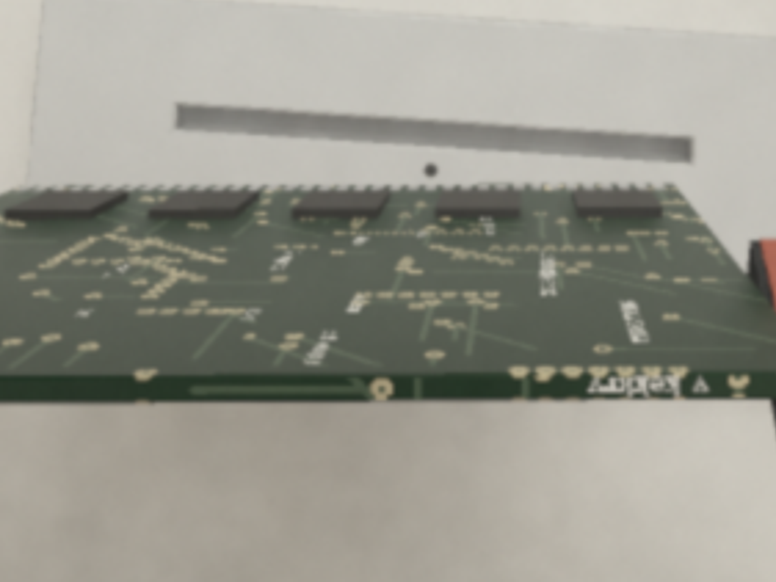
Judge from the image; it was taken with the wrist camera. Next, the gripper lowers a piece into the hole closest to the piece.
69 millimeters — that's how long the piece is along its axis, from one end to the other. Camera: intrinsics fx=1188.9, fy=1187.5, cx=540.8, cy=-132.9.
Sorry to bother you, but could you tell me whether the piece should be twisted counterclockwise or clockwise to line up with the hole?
Clockwise

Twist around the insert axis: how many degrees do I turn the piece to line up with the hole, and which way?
4°, clockwise

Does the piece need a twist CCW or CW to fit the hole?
It needs a 4° twist CW.

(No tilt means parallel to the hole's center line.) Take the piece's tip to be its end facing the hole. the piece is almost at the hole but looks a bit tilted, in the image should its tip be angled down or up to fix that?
its tip should be angled up.

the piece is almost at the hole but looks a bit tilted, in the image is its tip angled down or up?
its tip is angled down.

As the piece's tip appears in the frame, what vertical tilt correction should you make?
Tip tilted up

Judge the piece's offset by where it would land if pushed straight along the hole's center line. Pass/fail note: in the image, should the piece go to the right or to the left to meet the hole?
To the right

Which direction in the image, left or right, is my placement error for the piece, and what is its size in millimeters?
Left, 6.3 mm
